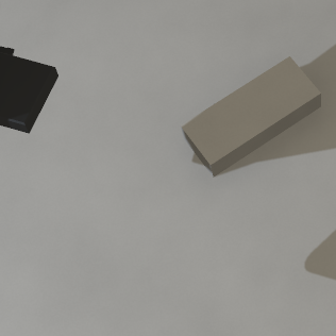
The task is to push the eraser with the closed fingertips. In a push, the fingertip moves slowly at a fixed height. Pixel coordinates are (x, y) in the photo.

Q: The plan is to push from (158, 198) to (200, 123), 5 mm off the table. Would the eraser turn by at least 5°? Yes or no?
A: Yes
